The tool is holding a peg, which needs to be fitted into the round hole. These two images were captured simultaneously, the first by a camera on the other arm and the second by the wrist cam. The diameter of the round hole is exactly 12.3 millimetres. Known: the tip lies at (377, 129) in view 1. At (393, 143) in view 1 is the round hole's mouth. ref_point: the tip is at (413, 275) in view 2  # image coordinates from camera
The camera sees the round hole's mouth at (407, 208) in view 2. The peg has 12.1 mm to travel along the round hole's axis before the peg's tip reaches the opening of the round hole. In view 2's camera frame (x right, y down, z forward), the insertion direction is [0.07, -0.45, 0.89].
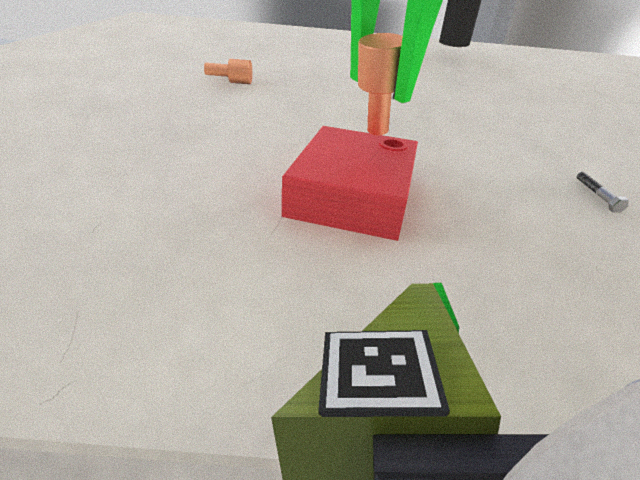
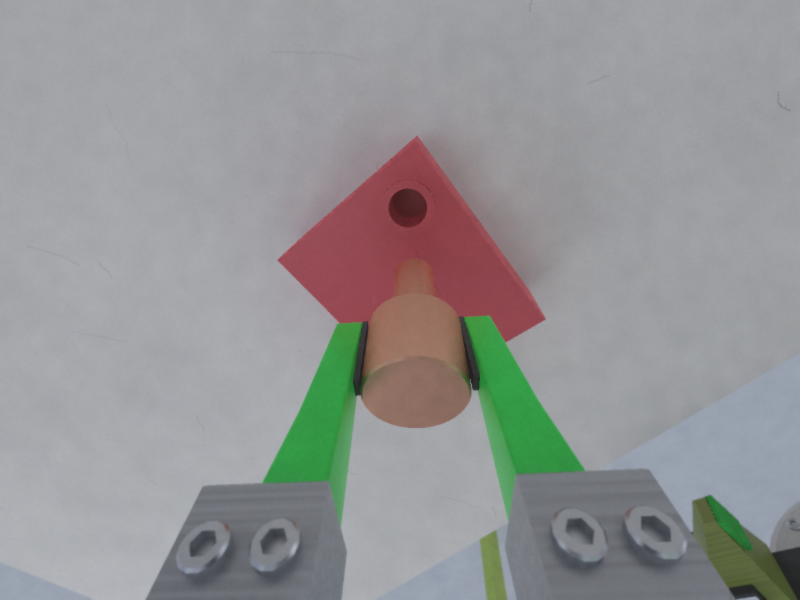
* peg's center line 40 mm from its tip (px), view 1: (382, 54)
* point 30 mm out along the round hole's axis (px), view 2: (401, 236)
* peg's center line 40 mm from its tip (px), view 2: (415, 373)
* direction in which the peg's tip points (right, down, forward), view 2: [0.02, -0.60, 0.80]
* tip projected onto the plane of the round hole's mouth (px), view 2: (415, 261)
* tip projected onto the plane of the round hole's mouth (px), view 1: (374, 150)
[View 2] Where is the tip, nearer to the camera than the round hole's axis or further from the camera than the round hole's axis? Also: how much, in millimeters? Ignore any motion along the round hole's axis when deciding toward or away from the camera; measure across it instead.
further, 17.2 mm
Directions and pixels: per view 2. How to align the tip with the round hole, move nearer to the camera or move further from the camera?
nearer
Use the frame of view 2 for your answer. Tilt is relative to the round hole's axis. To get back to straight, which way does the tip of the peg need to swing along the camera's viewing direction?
Away from the camera
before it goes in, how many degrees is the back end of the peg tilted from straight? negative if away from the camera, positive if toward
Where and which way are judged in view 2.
-9°
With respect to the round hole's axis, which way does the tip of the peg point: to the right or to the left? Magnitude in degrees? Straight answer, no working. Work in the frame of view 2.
left, 4°
